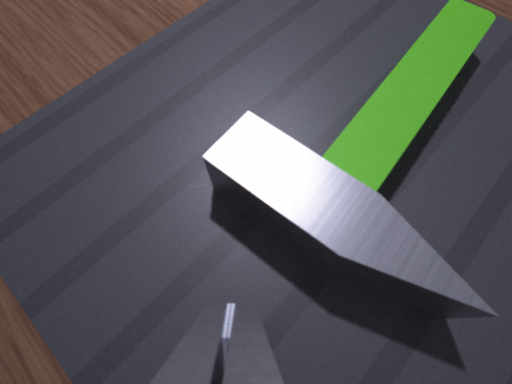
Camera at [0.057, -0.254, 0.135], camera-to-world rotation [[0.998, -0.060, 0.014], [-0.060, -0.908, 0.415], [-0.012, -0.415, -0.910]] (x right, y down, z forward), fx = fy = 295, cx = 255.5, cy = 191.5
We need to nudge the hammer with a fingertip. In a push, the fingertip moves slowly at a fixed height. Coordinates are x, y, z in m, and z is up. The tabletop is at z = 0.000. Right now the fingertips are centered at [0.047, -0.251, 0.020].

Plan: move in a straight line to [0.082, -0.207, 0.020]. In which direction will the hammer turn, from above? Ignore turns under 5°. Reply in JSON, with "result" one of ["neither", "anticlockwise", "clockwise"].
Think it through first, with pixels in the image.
The push goes from [232, 320] to [311, 201].
In the image, it goes mostly up.
The center of mass is at [320, 198]. Projected to the push's height, it's at [322, 193].
The push's line passes through the center of mass.
Pushing up, through the center of mass, slides it with almost no turn.
Answer: {"result": "neither"}

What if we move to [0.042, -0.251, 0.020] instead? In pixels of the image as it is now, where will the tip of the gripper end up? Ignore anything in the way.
[218, 321]

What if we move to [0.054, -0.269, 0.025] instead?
[255, 380]
